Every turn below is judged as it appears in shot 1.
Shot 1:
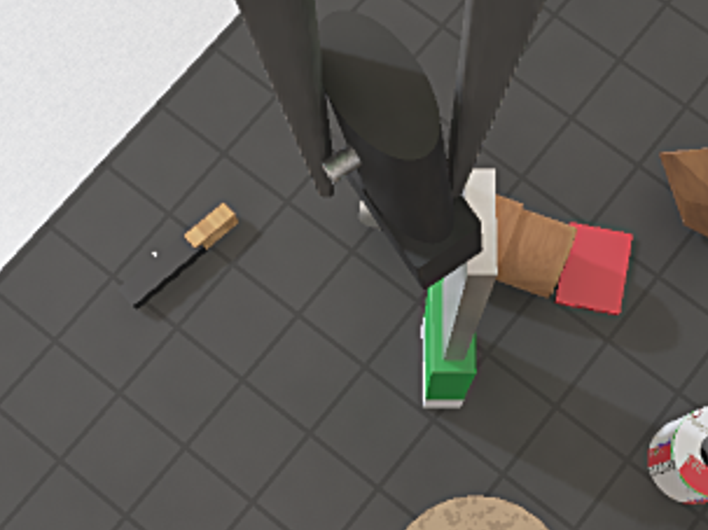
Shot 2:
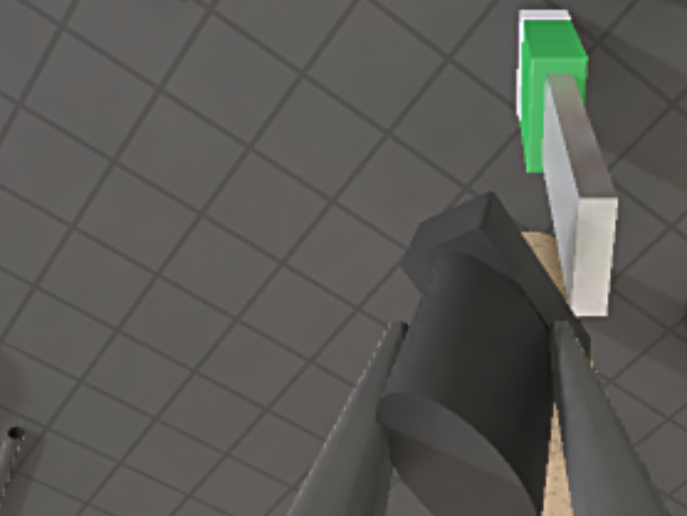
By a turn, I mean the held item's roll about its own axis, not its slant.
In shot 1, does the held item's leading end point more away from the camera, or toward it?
away
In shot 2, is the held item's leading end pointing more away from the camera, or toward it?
away
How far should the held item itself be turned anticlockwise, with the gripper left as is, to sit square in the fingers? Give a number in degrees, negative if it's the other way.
-32
